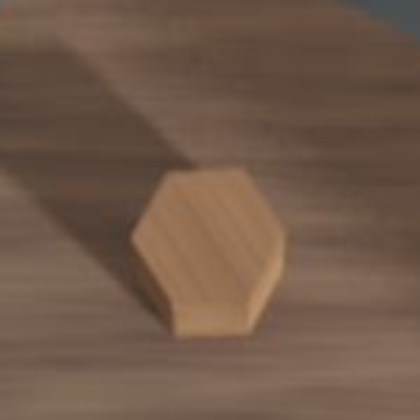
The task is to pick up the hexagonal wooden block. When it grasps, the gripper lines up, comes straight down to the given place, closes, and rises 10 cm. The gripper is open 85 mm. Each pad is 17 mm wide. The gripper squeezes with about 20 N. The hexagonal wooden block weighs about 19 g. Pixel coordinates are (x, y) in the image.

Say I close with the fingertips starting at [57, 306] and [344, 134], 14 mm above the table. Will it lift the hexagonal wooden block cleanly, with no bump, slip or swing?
Yes
